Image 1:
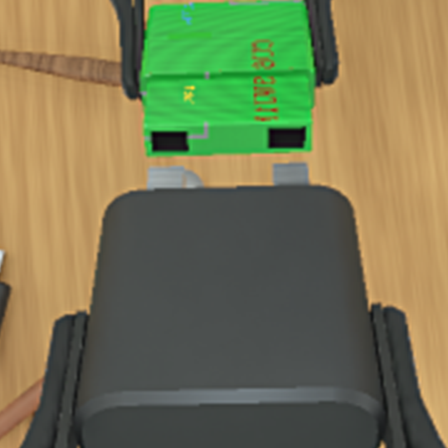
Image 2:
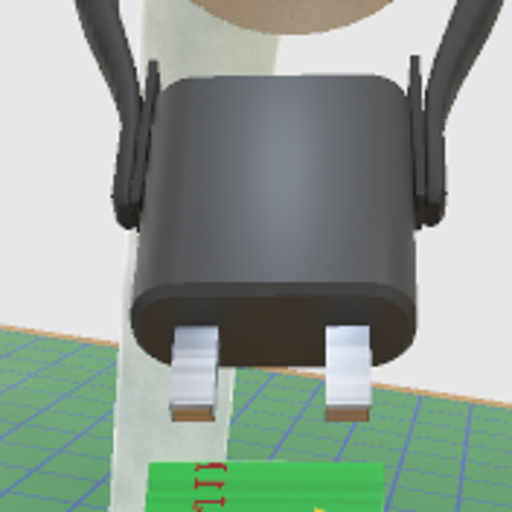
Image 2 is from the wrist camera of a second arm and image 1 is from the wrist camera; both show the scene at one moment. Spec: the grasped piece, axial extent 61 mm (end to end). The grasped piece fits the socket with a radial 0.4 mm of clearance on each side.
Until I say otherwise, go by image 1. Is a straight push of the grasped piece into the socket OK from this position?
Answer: Yes. It's lined up and straight, so slide it straight in.
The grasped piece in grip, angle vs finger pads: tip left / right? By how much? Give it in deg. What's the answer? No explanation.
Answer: 0°
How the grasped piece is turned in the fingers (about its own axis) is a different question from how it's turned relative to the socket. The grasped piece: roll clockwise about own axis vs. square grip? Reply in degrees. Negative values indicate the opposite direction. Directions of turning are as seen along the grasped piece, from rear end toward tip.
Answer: 0
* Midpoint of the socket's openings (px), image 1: x=228, y=139
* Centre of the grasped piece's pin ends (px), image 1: x=228, y=172
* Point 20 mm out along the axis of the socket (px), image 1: x=228, y=205
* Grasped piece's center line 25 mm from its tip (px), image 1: x=228, y=263
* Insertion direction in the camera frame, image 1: [0.01, -0.70, 0.71]
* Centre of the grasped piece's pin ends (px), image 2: x=269, y=415
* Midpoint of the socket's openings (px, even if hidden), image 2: x=266, y=475
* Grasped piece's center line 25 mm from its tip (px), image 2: x=274, y=282
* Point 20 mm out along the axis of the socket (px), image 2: x=271, y=361
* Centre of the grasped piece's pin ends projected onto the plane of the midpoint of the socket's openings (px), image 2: x=266, y=475
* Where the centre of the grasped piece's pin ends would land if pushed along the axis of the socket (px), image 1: x=228, y=139
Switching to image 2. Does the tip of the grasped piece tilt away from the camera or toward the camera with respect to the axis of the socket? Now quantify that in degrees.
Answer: 0°
